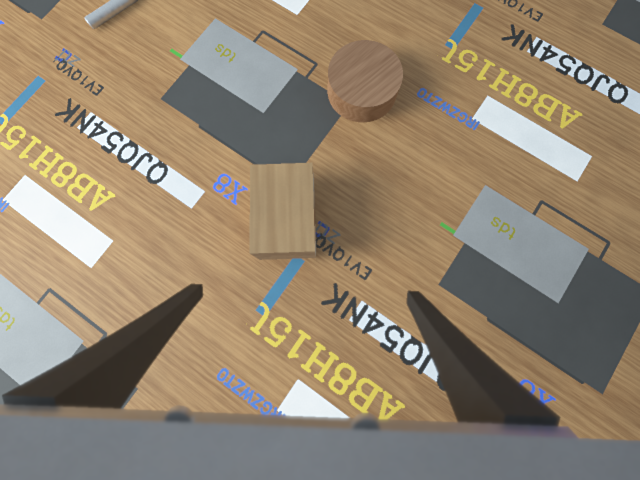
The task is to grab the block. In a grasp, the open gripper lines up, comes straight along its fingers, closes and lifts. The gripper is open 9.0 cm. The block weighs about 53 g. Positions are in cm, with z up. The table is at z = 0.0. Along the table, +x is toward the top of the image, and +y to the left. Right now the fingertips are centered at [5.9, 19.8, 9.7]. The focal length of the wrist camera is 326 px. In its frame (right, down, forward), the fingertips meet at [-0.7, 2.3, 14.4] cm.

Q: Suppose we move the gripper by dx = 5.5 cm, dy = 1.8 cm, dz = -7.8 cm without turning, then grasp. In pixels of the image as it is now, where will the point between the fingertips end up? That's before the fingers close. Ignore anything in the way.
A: [285, 215]

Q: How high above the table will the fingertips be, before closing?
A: 1.9 cm

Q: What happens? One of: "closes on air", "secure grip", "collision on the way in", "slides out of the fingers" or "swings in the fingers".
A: secure grip

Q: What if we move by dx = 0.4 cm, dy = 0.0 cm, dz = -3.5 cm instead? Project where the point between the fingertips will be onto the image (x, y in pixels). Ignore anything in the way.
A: [308, 286]

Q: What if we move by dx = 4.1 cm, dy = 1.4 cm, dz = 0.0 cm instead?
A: [273, 202]
